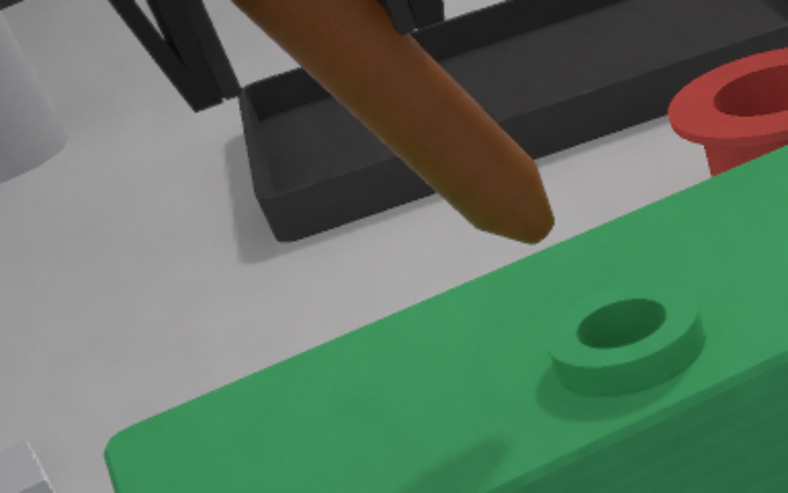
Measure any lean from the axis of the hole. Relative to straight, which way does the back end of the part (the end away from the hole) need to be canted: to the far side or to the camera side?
Far side
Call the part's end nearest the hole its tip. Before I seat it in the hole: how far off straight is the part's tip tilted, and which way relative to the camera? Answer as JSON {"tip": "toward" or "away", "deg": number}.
{"tip": "away", "deg": 6}
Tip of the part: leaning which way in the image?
Right
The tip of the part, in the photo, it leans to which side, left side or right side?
right
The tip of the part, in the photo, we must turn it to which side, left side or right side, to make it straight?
left
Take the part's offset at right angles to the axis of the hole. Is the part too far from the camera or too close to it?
Too far from the camera, by 4.3 mm.
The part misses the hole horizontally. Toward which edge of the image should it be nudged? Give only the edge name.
right
